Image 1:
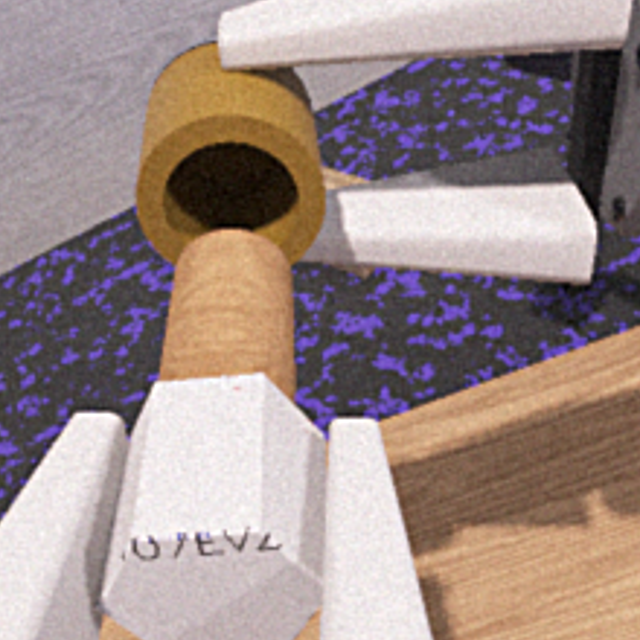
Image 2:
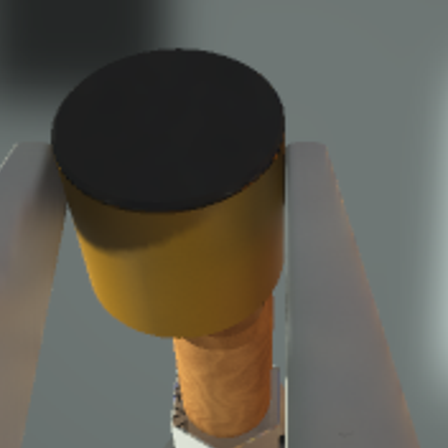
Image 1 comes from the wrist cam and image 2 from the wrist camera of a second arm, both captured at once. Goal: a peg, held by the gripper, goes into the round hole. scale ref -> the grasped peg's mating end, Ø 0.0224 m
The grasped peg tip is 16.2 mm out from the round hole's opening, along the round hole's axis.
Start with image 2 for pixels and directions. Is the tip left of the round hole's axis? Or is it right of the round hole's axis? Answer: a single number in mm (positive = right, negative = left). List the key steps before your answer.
Tip at (221, 298), round hole at (187, 254)
Gap along the axis ≈ 16.2 mm
Pushed straight in, it lands at (216, 252)
Its miss has a component of 29.4 px right
Scale that way ≈ 5.11 px/mm
Offset = 29.4 / 5.11 = 5.8 mm
Answer: +5.8

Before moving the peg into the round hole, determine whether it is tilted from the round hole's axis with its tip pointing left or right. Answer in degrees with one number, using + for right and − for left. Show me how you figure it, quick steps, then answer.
Tip at (221, 298)
50 mm back along its center line: (227, 401)
If it were straight, that would be at (231, 409)
The difference has a component of 3.1 px left
At about 3.91 px/mm, that's 3.1 / 3.91 = 0.8 mm
Its back end leans asin(0.8 / 50) = 1° that way, so its tip points right
Answer: +1

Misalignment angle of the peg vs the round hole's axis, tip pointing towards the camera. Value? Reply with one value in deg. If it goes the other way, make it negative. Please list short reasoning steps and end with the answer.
Tip at (221, 298)
50 mm back along its center line: (227, 401)
If it were straight, that would be at (231, 409)
The difference has a component of 8.0 px farther from the camera
At about 3.6 px/mm, that's 8.0 / 3.6 = 2.2 mm
Its back end leans asin(2.2 / 50) = 3° that way, so its tip points closer to the camera
Answer: +3
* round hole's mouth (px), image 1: (231, 205)
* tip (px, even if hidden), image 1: (234, 275)
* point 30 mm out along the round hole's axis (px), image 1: (233, 293)
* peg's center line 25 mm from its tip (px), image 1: (229, 357)
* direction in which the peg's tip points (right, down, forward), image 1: [-0.03, -0.67, 0.74]
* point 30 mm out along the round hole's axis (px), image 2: (198, 335)
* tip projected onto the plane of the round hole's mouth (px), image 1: (233, 229)
